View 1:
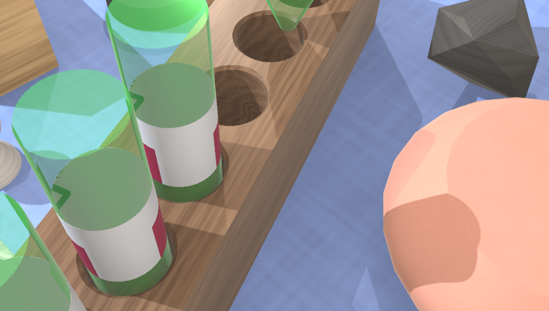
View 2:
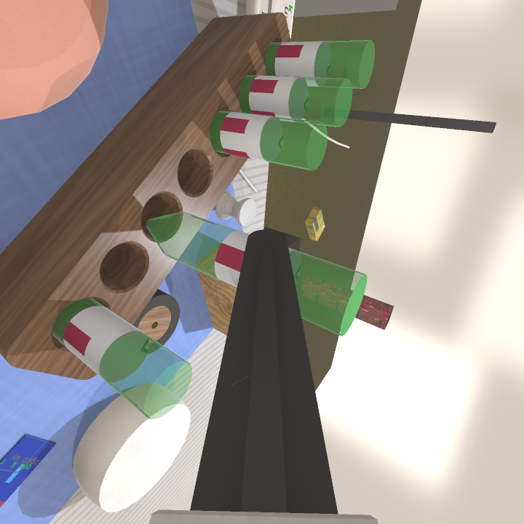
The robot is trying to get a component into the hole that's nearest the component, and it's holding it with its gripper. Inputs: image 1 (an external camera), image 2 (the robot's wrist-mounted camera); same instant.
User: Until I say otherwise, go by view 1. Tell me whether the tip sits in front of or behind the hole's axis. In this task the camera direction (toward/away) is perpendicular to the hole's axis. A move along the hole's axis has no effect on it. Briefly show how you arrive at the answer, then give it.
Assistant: View 1: tip at (287, 25), hole at (270, 35)
View 2: tip at (150, 224), hole at (163, 217)
Let g be the gap along the axis, d the offset away from view 1's camera, and s the offset to the right in view 1
s ≈ 5.8 mm
In view 1 it looks 3.3 mm out along the axis: 0.74 g + 0.67 d - 0.01 s = 3.3
In view 2 it looks 5.0 mm across the axis (down is positive): 1.0 d + 0.02 s = 5.0
Solving: g = 0.1 mm, d = 4.9 mm
Answer: behind
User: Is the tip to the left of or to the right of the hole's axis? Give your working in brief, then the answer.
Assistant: Tip at (287, 25), hole at (270, 35)
Gap along the axis ≈ 0.2 mm
Pushed straight in, it lands at (287, 26)
Its miss has a component of 17.0 px to the right
Scale that way ≈ 2.91 px/mm
Offset = 17.0 / 2.91 = 5.8 mm
Answer: right
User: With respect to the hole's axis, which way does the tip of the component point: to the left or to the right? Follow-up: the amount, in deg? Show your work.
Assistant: Tip at (287, 25)
10 mm back along its center line: (288, 2)
If it were straight, that would be at (288, 2)
The difference has a component of 0.0 px to the right
At about 3.01 px/mm, that's 0.0 / 3.01 = 0.0 mm
Its back end leans asin(0.0 / 10) = 0° that way
Answer: 0°
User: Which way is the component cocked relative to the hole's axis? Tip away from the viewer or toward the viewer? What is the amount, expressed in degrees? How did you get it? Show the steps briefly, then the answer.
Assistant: Tip at (287, 25)
10 mm back along its center line: (288, 2)
If it were straight, that would be at (288, 2)
The difference has a component of 0.0 px away from the viewer
At about 1.97 px/mm, that's 0.0 / 1.97 = 0.0 mm
Its back end leans asin(0.0 / 10) = 0° that way
Answer: 0°
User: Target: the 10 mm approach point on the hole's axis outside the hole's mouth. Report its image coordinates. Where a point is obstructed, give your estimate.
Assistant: (270, 12)
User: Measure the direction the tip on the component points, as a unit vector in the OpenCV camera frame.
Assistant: [-0.02, 0.59, 0.81]
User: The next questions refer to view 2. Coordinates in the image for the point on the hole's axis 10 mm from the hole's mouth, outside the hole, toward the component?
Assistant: (177, 222)
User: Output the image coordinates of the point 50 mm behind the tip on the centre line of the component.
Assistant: (232, 256)
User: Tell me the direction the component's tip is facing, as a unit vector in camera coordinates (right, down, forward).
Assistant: [-0.82, -0.32, 0.47]
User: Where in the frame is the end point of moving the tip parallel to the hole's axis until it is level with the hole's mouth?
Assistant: (150, 224)
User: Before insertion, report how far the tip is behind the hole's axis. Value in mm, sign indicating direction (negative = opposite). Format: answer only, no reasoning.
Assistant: -5.6
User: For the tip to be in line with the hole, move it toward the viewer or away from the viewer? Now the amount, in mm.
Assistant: away, 5.6 mm
